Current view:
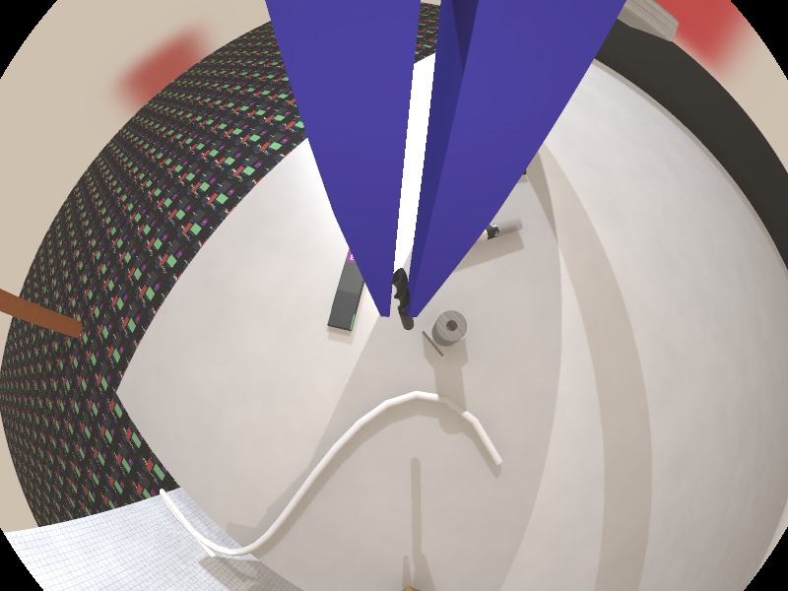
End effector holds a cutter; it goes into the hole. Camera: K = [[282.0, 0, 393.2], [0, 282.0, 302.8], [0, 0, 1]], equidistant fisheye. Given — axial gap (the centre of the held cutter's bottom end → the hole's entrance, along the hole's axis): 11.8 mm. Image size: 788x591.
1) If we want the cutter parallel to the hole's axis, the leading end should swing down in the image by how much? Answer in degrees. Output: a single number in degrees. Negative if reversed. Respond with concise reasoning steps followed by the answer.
Leading end at [408, 325]
50 mm back along its center line: [401, 294]
If it were straight, that would be at [413, 295]
The difference has a component of 0.5 px up in the image
At about 2.64 px/mm, that's 0.5 / 2.64 = 0.2 mm
Its top leans asin(0.2 / 50) = 0° that way
Answer: 0

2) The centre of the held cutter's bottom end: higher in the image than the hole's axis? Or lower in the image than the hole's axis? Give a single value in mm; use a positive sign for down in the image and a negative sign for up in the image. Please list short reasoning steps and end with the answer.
Leading end at [408, 325], hole at [451, 325]
Gap along the axis ≈ 11.8 mm
Pushed straight in, it lands at [407, 329]
Its miss has a component of 3.3 px down in the image
Scale that way ≈ 1.7 px/mm
Offset = 3.3 / 1.7 = 1.9 mm
Answer: 1.9

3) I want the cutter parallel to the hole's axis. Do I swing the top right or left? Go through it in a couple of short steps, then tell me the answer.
Leading end at [408, 325]
50 mm back along its center line: [401, 294]
If it were straight, that would be at [413, 295]
The difference has a component of 11.8 px left
At about 2.78 px/mm, that's 11.8 / 2.78 = 4.2 mm
Its top leans asin(4.2 / 50) = 5° that way, so its leading end points right
Answer: Right
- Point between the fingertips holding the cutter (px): [398, 305]
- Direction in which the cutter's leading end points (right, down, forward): [0.10, 0.29, 0.95]
